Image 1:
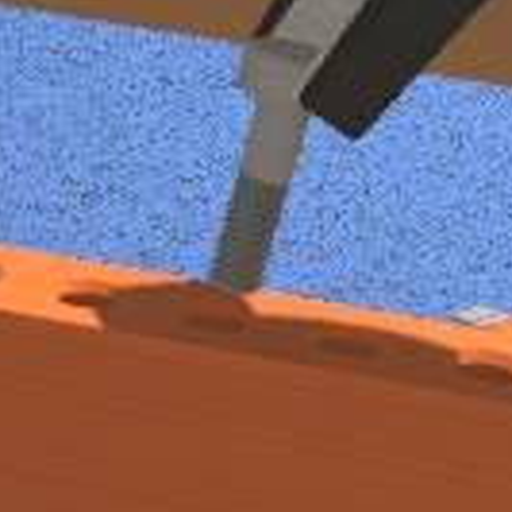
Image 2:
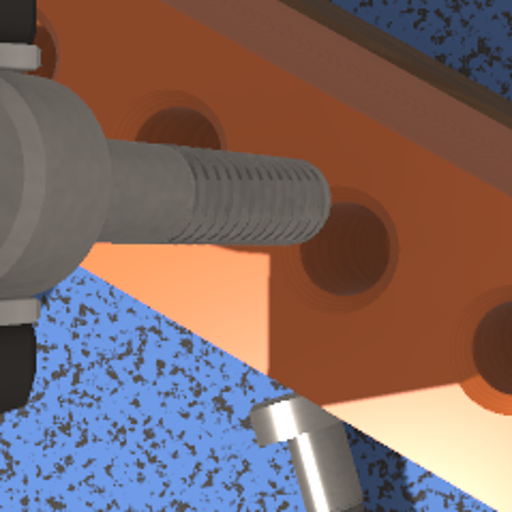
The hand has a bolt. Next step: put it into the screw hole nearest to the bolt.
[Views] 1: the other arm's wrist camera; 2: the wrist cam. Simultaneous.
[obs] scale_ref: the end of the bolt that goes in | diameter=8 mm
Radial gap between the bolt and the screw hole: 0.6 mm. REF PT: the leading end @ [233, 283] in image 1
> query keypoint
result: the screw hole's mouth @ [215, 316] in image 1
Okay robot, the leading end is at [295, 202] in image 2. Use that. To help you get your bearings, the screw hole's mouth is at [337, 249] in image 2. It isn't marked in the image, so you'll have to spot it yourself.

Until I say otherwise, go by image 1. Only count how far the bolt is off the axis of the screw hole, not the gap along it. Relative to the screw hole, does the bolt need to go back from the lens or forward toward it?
Back from the lens, 4 mm.

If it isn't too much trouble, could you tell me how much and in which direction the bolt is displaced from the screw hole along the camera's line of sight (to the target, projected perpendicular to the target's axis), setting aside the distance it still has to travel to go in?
4 mm toward the camera

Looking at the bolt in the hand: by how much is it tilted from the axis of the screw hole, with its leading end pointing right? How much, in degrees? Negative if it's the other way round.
-9
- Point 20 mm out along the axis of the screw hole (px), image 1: [230, 188]
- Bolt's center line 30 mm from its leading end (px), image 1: [290, 87]
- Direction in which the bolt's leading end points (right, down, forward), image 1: [-0.19, 0.90, 0.39]
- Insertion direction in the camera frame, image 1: [-0.05, 0.93, 0.37]
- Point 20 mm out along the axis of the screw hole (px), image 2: [216, 261]
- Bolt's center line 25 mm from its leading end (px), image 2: [67, 188]
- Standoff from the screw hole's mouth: 7 mm
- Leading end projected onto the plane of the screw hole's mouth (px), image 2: [333, 201]
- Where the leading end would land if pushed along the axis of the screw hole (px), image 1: [227, 328]

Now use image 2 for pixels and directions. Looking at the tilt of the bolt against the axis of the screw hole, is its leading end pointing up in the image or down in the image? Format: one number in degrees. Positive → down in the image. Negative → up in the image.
3

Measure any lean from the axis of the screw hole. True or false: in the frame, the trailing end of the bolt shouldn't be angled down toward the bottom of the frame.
False

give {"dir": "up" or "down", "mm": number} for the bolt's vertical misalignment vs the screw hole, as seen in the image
{"dir": "up", "mm": 5}

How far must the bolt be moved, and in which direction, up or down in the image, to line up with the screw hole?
5 mm down
